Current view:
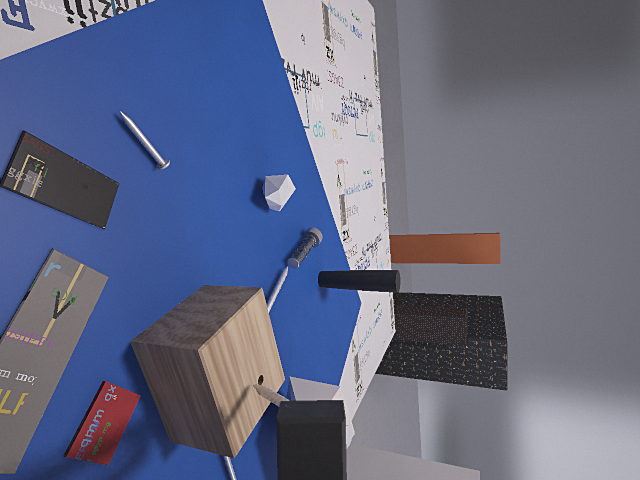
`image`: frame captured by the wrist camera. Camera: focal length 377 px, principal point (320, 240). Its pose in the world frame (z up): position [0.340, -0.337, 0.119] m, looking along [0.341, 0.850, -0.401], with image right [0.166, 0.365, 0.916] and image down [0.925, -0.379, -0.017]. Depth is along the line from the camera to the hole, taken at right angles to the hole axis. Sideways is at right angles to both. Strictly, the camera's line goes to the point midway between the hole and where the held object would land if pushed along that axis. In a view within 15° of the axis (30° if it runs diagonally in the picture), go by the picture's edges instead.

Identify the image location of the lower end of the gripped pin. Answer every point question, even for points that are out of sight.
(253, 385)
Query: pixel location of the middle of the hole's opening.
(260, 380)
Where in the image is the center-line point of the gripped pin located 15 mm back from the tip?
(269, 395)
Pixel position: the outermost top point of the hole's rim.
(261, 375)
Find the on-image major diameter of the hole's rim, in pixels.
11
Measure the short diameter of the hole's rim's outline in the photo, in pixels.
5
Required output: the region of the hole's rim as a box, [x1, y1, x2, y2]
[257, 375, 263, 385]
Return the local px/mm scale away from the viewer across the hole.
0.9
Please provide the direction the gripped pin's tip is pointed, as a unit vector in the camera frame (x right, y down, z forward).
[-0.71, -0.08, 0.70]
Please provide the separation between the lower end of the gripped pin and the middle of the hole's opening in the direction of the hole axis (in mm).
2.4
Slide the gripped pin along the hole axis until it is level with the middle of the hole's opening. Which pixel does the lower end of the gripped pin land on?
(249, 384)
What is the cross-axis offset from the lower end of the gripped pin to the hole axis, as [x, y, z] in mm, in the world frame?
[5.6, 9.8, 0.0]
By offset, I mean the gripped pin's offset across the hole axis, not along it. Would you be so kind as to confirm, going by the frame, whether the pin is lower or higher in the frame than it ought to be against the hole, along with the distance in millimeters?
Lower, 3.1 mm
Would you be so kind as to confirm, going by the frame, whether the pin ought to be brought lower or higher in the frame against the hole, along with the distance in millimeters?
Higher, 3.1 mm
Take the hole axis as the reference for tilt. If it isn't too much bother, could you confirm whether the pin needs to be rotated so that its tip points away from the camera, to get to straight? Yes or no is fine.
No
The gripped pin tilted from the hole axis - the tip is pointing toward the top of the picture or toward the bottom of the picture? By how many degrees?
13 degrees up
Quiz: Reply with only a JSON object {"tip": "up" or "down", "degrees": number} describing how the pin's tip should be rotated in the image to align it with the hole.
{"tip": "down", "degrees": 13}
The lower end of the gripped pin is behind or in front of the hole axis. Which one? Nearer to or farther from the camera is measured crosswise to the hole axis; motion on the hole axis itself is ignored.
in front
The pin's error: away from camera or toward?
Toward the camera.
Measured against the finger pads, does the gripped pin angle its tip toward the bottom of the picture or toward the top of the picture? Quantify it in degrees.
5 degrees up
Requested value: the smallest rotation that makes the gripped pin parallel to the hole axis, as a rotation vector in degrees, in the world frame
[-22, 3, 0]
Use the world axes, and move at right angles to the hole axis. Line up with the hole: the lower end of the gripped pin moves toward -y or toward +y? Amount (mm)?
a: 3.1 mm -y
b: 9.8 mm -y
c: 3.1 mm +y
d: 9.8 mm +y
d
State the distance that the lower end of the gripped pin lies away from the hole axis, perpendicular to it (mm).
11.3
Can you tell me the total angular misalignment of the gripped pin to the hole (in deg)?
22
